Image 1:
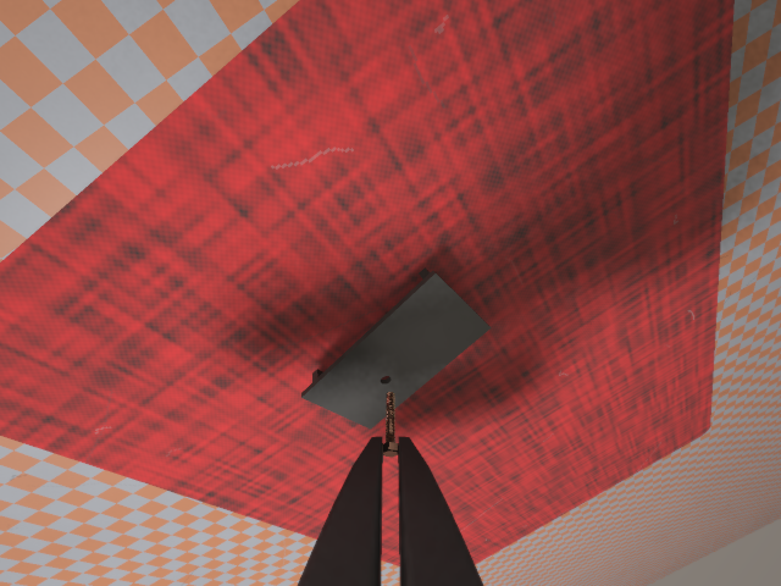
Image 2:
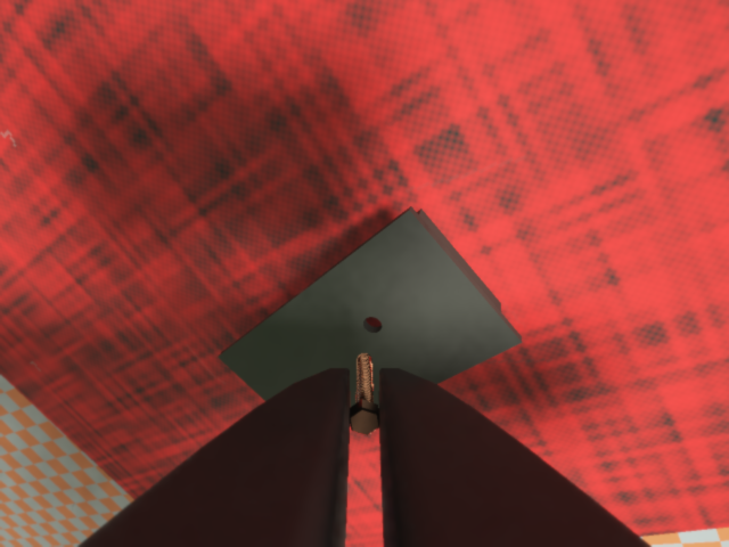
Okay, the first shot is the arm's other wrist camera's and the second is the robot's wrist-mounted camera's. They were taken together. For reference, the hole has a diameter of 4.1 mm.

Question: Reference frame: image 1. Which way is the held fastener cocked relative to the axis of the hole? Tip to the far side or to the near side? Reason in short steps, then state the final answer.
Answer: Tip at (390, 393)
10 mm back along its center line: (390, 422)
If it were straight, that would be at (398, 418)
The difference has a component of 2.6 px to the far side
At about 1.97 px/mm, that's 2.6 / 1.97 = 1.3 mm
Its rear end leans asin(1.3 / 10) = 7° that way, so its tip points to the near side
Final answer: near side
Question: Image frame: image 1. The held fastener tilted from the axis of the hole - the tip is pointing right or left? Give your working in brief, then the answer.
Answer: Tip at (390, 393)
10 mm back along its center line: (390, 422)
If it were straight, that would be at (398, 418)
The difference has a component of 8.6 px left
At about 3.2 px/mm, that's 8.6 / 3.2 = 2.7 mm
Its rear end leans asin(2.7 / 10) = 16° that way, so its tip points right
Final answer: right
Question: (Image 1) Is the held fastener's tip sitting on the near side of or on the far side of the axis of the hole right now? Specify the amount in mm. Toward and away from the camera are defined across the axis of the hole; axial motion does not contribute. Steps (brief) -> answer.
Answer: Image 1: tip at (390, 393), hole at (385, 380)
Image 2: tip at (364, 359), hole at (372, 325)
Let g be the gap along the axis, d the offset away from image 1's camera, and s the offset to the right in image 1
s ≈ 0.1 mm
In image 1 it looks 4.7 mm out along the axis: 0.74 g + 0.67 d = 4.7
In image 2 it looks 6.9 mm out along the axis: 0.61 g - 0.7 d + 0.38 s = 6.9
Solving: g = 8.5 mm, d = -2.4 mm
Final answer: near side, 2.4 mm
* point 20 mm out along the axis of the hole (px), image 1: (400, 426)
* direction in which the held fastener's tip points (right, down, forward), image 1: [0.00, -0.66, 0.75]
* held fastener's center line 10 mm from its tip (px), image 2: (364, 388)
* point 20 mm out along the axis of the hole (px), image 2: (346, 390)
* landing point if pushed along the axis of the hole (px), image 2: (374, 334)
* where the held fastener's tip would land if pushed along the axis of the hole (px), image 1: (384, 375)
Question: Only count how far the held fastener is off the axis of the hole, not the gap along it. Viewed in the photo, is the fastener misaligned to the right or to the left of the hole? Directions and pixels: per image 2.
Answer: Right
